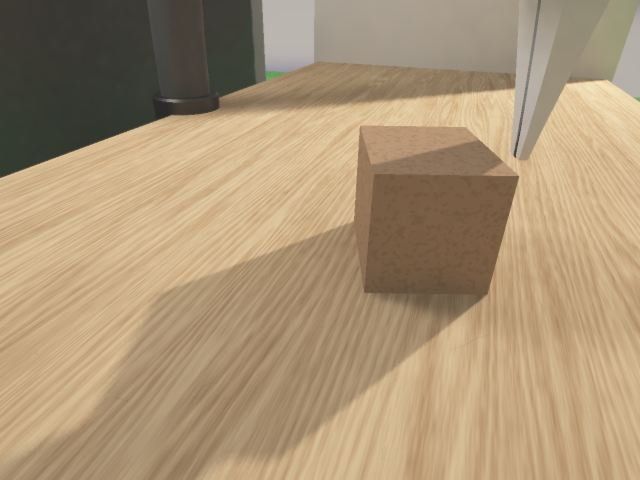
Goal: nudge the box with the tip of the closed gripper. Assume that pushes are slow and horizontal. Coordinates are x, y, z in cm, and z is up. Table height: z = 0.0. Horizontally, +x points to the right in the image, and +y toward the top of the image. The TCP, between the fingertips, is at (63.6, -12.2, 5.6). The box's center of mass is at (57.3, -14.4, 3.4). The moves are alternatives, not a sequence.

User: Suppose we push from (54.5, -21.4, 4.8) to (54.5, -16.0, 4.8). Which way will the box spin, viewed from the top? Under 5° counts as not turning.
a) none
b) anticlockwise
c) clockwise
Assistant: c

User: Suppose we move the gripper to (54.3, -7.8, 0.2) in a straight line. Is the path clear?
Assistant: No.
